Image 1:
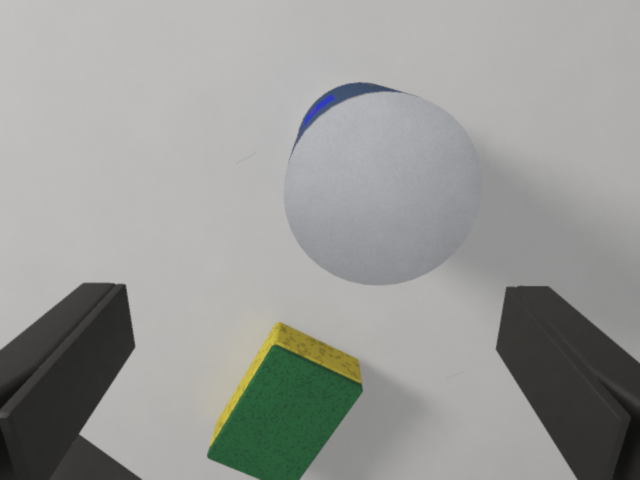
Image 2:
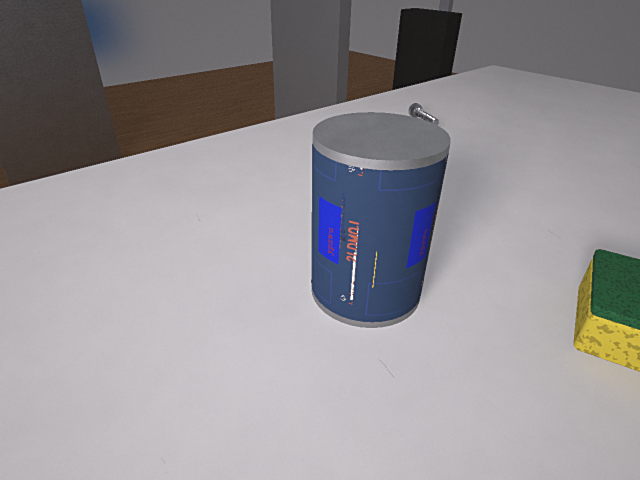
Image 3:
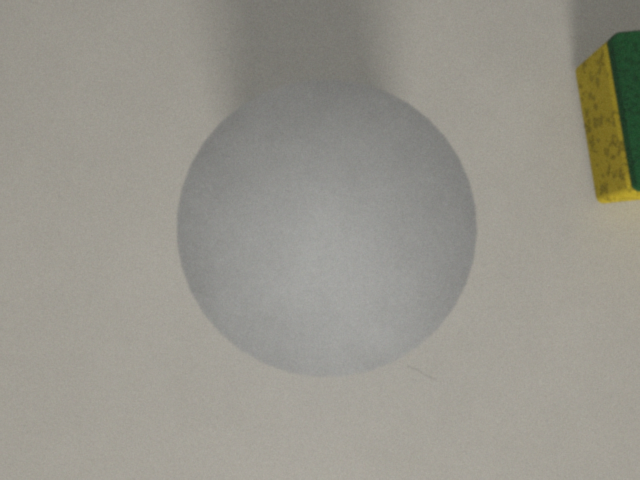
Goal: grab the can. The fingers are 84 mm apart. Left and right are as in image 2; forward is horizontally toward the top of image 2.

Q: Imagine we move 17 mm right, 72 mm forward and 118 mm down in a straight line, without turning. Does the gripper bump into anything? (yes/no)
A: yes
